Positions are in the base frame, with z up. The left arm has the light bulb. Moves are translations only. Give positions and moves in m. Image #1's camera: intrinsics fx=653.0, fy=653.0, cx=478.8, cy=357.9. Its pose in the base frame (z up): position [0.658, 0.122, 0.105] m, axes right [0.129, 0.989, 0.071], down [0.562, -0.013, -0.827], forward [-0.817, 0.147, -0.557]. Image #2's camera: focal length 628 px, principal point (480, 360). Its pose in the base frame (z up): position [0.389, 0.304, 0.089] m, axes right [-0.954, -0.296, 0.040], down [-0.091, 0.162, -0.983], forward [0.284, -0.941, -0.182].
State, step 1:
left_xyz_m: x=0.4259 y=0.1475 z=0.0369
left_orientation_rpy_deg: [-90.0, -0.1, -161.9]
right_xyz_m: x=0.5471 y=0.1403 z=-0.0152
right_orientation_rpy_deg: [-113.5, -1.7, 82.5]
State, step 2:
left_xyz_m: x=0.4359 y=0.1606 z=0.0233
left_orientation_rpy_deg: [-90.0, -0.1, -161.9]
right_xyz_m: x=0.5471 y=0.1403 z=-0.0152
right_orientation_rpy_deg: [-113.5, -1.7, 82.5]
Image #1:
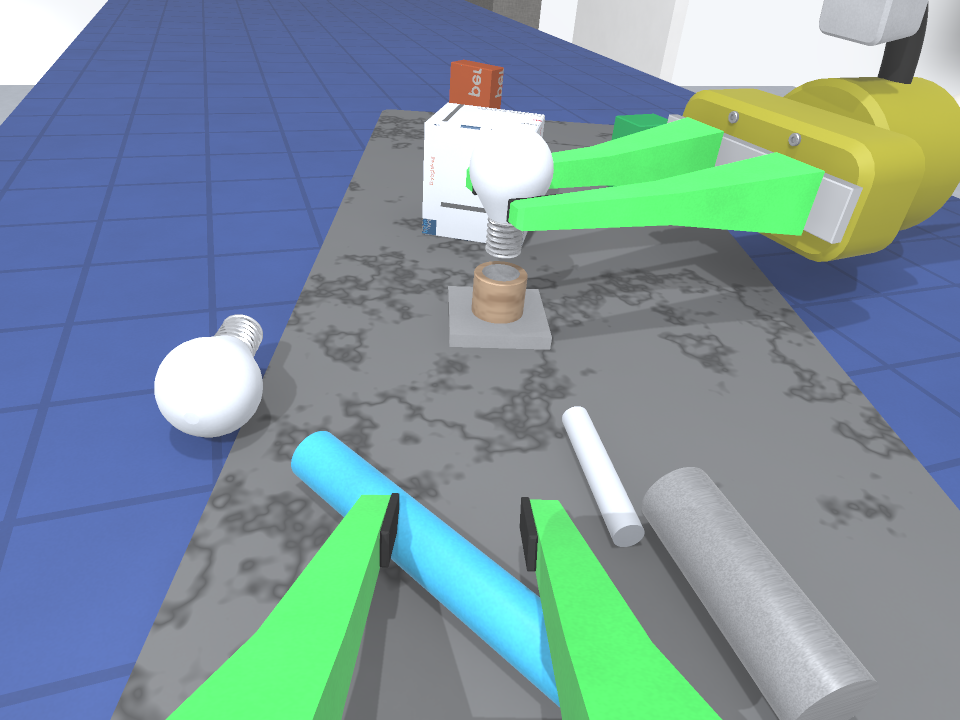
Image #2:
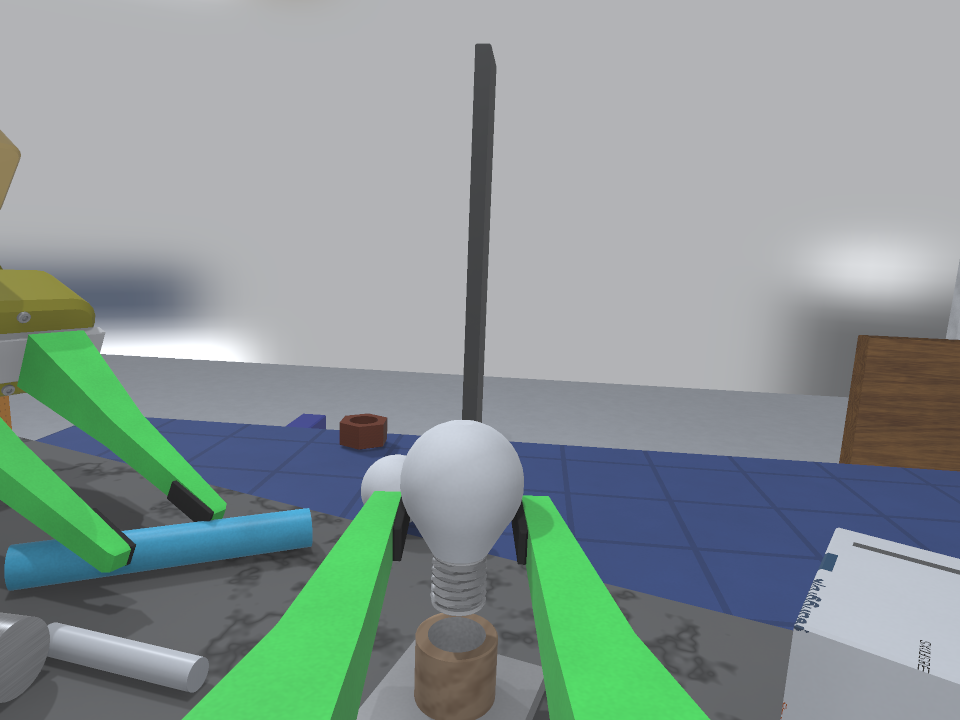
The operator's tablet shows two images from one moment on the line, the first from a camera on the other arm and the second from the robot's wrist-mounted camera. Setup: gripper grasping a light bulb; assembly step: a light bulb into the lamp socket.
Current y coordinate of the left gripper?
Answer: 0.1606 m
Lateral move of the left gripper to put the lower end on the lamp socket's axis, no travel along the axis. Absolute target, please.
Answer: x=0.4359 y=0.1606 z=0.0233
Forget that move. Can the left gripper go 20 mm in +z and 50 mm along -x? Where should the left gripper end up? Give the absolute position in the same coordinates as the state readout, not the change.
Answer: x=0.3859 y=0.1606 z=0.0433
